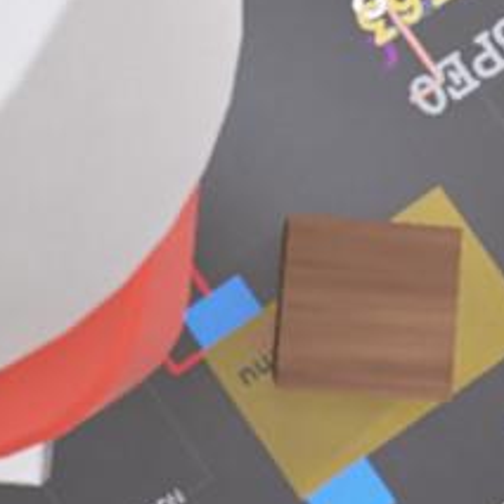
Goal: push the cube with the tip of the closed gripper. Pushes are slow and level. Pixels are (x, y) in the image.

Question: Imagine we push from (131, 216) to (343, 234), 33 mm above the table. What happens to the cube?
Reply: It slides, and turns clockwise by about 25° (seen from above).
